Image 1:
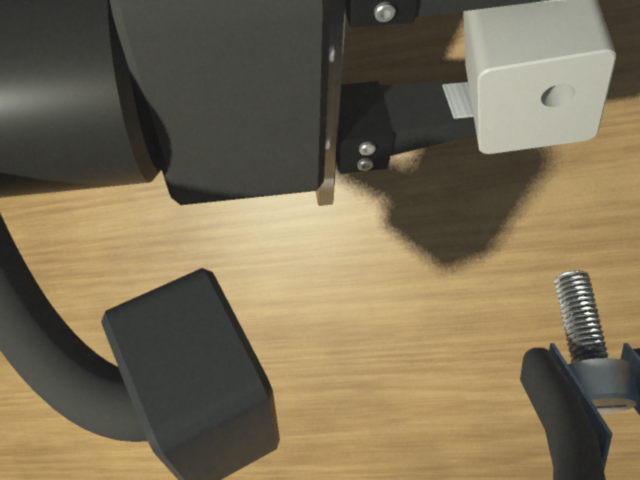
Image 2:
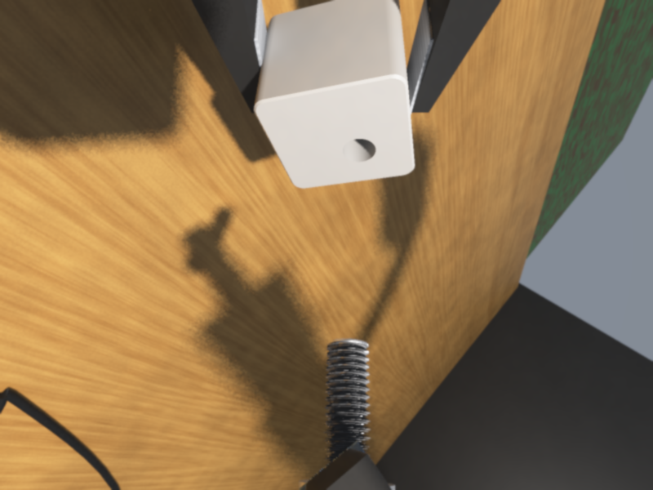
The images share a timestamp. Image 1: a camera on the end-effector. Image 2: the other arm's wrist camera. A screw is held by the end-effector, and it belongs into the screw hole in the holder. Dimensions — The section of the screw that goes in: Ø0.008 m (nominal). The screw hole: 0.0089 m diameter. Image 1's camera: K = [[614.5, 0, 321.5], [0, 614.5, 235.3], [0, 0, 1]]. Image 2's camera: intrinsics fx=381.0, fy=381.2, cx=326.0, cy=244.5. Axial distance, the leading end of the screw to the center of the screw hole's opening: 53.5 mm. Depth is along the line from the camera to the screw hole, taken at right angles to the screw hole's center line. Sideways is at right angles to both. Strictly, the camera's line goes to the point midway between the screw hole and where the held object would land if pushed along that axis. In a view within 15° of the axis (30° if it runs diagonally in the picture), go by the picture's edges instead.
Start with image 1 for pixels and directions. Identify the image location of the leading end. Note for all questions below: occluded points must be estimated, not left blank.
(571,277)

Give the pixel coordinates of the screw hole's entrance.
(557,95)

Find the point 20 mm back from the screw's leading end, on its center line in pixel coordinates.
(590,360)

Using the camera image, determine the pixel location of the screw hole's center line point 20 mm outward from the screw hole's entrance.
(572,154)

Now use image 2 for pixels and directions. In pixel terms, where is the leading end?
(347,343)

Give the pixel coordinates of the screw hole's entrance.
(359,150)

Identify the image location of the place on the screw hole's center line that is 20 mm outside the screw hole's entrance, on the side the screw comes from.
(359,212)

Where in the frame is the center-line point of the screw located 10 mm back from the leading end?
(347,400)

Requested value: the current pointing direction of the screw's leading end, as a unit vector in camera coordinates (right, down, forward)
[0.03, -0.88, 0.48]

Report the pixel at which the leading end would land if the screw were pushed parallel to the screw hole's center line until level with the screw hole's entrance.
(349,133)

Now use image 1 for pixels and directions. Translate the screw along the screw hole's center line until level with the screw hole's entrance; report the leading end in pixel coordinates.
(531,103)

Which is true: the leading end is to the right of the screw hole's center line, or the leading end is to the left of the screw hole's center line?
Left

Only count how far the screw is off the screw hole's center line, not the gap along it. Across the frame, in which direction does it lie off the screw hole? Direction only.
left

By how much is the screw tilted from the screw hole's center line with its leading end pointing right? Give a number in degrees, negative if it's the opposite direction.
0
